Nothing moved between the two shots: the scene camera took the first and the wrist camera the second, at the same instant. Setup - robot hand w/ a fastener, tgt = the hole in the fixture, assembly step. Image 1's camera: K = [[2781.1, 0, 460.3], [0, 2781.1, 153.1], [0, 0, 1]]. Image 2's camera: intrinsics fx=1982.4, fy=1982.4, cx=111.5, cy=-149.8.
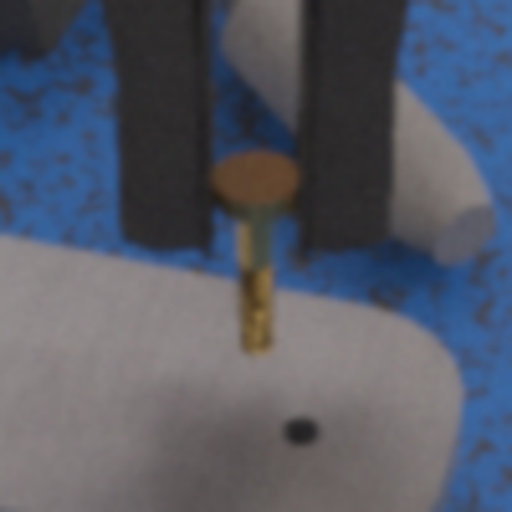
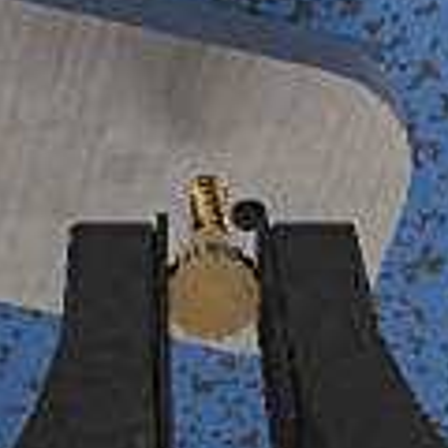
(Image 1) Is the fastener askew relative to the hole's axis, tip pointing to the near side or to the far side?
Near side
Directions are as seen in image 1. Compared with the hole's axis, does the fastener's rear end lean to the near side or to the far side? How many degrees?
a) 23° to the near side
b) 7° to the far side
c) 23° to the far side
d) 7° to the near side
b
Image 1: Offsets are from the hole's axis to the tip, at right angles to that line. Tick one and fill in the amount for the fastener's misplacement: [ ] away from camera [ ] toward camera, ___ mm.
Away from camera, 5.5 mm
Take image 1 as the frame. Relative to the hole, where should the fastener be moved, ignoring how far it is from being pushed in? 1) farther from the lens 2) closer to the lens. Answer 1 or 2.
2
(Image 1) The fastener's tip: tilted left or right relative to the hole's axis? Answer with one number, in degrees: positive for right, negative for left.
1
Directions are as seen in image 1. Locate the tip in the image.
(257, 345)
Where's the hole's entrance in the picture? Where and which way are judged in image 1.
(301, 431)
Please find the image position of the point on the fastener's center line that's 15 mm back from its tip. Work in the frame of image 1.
(256, 205)
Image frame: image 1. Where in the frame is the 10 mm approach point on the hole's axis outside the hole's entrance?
(302, 351)
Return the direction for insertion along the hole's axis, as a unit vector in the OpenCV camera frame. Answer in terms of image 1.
[-0.05, 0.72, 0.69]
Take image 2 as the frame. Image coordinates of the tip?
(207, 189)
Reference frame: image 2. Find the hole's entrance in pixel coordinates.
(248, 215)
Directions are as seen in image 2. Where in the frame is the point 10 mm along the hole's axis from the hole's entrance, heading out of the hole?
(254, 284)
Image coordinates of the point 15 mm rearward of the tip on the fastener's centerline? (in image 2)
(212, 278)
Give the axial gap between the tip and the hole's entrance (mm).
4.5 mm
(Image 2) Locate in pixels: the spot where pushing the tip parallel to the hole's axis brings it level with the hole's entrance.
(205, 160)
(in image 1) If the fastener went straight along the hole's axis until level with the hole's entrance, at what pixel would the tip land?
(257, 381)
